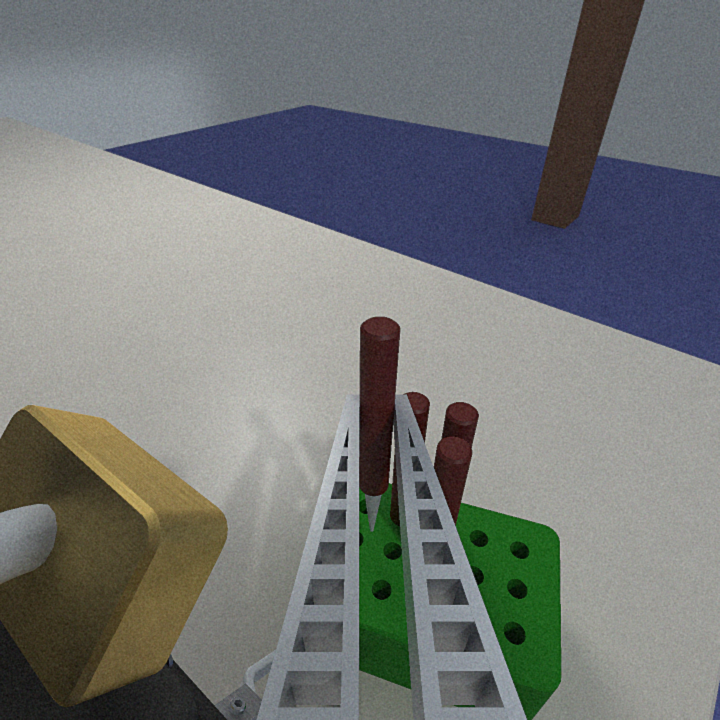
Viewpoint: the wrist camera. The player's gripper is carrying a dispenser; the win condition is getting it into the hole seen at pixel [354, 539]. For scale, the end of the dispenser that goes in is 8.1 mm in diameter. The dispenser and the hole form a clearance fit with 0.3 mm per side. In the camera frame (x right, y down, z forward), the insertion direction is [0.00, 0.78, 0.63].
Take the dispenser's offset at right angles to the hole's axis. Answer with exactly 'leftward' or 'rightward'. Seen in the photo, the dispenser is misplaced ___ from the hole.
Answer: rightward

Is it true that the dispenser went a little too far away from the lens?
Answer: No

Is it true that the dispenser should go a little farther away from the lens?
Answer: Yes
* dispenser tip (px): [371, 530]
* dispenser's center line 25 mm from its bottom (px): [373, 497]
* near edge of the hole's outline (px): [354, 547]
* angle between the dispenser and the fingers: 90 deg
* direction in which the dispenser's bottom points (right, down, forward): [-0.01, 0.78, 0.63]
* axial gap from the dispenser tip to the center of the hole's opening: 11 mm
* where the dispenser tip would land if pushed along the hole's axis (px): [371, 542]
